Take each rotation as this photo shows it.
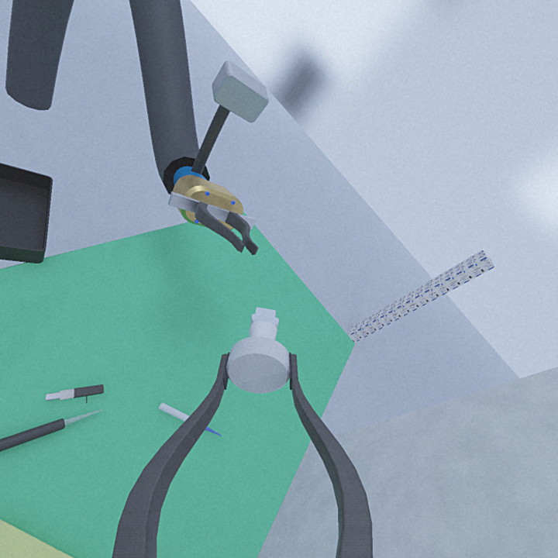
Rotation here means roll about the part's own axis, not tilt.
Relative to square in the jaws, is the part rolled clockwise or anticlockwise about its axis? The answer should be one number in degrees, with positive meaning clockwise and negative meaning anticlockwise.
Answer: 11
